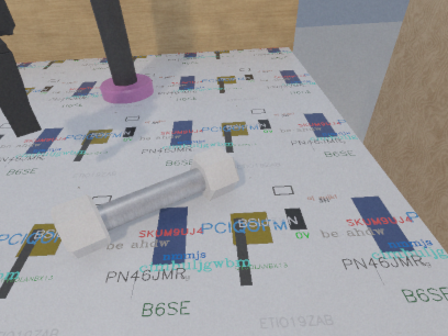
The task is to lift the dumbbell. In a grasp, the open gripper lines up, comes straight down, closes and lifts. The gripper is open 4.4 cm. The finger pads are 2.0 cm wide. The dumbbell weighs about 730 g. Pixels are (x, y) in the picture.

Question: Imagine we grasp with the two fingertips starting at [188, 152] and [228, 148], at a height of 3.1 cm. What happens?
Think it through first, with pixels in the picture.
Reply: Way in: clear.
The fingers overlap it by 0.4 cm from their tips.
They only catch its edge, so the first finger pushes it aside.
Answer: A finger catches its edge, and pushes it aside.
